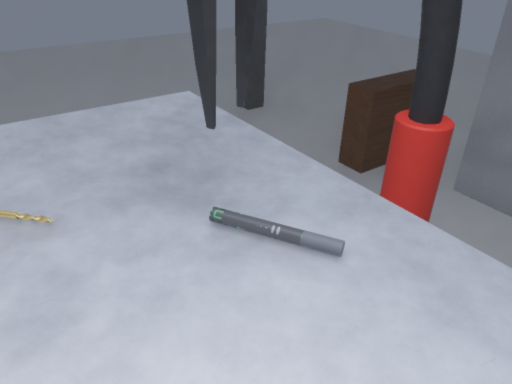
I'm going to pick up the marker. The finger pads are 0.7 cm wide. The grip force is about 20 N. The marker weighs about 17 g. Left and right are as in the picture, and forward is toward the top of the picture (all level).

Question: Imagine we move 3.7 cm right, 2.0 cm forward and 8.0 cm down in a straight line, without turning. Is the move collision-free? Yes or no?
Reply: Yes
